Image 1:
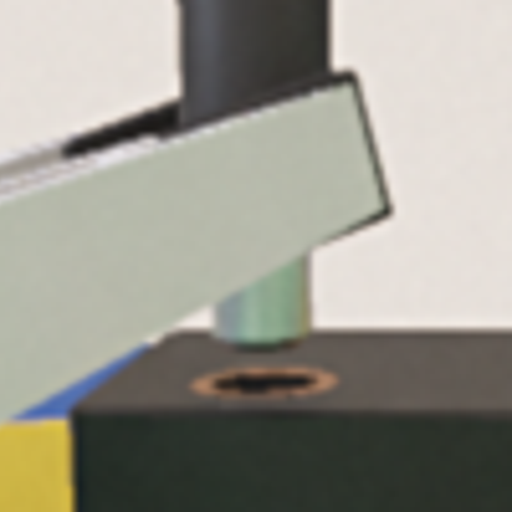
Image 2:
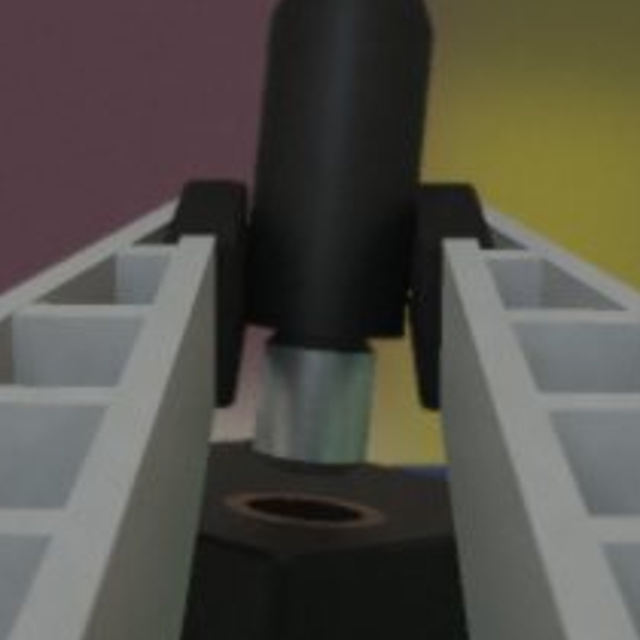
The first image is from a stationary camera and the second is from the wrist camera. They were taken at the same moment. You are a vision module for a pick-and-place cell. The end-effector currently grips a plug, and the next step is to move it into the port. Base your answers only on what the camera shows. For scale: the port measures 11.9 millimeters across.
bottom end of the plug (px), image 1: (263, 346)
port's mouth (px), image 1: (264, 383)
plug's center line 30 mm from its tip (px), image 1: (255, 62)
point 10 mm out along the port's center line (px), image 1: (262, 291)
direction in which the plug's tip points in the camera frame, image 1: [0.06, 0.93, 0.37]
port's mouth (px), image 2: (305, 509)
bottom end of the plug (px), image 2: (308, 469)
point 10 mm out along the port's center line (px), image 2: (315, 409)
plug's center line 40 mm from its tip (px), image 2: (347, 68)
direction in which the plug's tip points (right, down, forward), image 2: [-0.10, 0.99, -0.01]
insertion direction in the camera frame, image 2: [-0.10, 0.99, -0.02]
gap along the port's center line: 4.0 mm
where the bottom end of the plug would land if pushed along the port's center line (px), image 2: (303, 509)
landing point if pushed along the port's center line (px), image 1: (263, 382)
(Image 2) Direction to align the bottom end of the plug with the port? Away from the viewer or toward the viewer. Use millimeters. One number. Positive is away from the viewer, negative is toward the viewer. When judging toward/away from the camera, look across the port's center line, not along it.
0.1
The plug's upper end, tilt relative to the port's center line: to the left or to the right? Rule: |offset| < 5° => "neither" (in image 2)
neither
